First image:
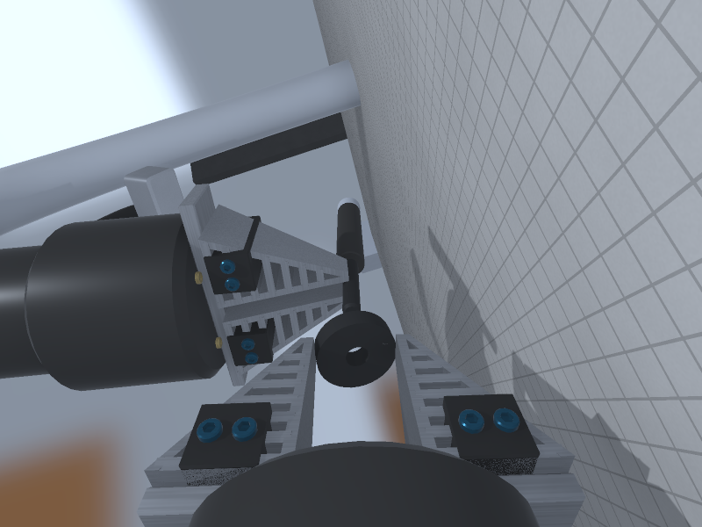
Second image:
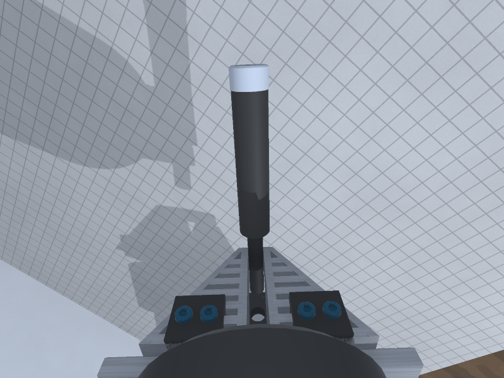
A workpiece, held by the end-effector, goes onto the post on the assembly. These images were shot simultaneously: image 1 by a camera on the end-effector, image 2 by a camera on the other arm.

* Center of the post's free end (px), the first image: (351, 312)
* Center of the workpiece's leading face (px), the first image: (352, 342)
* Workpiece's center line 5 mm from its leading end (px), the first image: (355, 351)
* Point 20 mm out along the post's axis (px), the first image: (352, 346)
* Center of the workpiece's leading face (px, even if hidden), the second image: (257, 314)
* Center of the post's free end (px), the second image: (257, 290)
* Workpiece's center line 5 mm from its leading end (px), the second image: (258, 318)
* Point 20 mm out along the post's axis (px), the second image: (258, 316)
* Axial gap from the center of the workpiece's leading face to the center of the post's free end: 18.1 mm
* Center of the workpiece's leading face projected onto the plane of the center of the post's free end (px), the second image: (256, 289)
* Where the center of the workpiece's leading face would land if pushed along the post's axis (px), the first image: (351, 312)
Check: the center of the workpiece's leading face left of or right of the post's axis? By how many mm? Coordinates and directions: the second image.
Left, 0.1 mm
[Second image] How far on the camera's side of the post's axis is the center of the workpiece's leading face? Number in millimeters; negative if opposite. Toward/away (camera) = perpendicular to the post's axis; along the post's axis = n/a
-0.1
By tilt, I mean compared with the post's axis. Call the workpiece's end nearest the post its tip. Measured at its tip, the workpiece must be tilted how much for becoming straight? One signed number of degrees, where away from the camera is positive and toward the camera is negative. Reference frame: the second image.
+11°
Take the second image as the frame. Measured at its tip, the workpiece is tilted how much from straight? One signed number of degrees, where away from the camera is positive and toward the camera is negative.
-11°
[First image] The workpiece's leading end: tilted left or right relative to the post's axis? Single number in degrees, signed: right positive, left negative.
-11
